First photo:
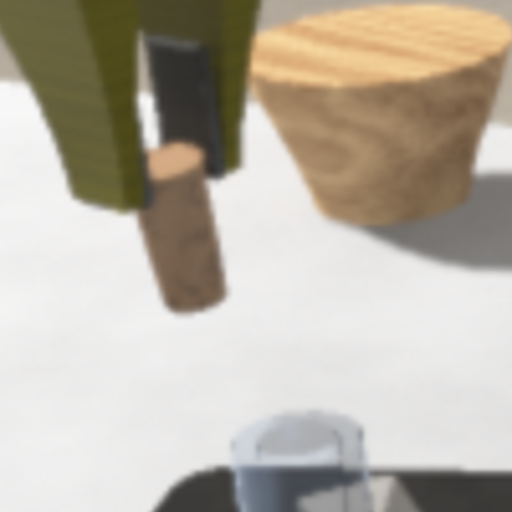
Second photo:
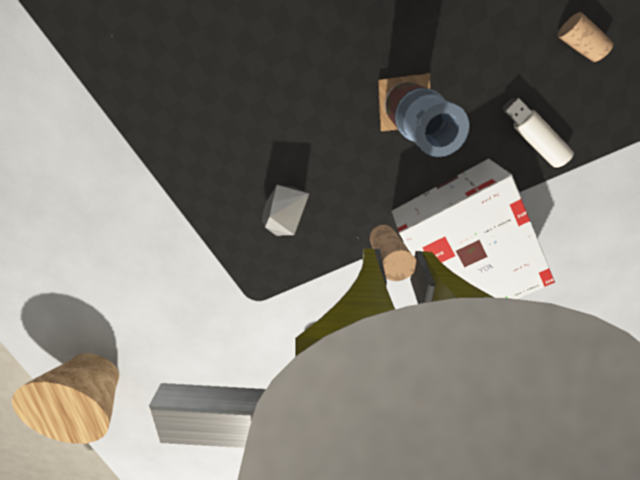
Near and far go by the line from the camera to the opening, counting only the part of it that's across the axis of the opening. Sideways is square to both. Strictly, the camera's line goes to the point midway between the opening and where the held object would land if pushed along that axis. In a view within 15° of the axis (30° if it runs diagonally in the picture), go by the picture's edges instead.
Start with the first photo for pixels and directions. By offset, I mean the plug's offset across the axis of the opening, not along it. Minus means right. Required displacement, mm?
-11 mm
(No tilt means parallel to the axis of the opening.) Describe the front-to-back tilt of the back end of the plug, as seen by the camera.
Leaning toward the camera
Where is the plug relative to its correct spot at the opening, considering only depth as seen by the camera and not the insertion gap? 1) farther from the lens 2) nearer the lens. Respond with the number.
1
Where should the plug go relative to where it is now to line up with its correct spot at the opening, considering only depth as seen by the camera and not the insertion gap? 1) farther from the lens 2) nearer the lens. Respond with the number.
2
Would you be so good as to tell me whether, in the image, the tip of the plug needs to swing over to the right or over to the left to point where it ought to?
It needs to swing 5° over to the left.
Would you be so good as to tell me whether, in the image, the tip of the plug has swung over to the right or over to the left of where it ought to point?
It has swung 5° over to the right.
